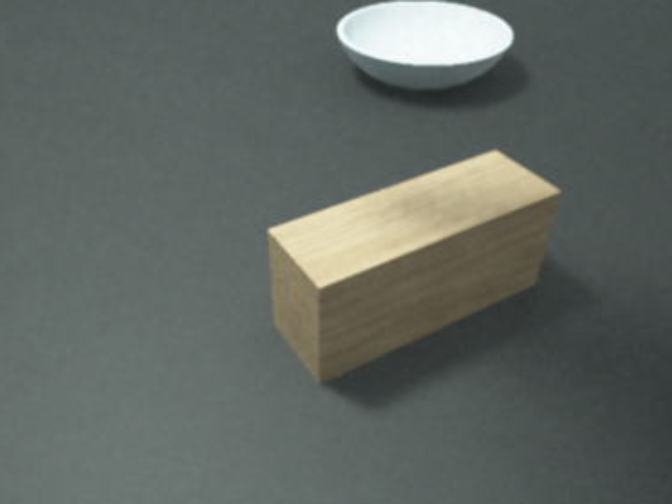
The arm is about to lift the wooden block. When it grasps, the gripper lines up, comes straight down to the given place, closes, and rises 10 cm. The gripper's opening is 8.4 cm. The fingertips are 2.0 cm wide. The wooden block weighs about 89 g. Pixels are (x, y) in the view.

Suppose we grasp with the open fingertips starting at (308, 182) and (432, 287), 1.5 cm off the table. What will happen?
A finger hits the wooden block on the way in.
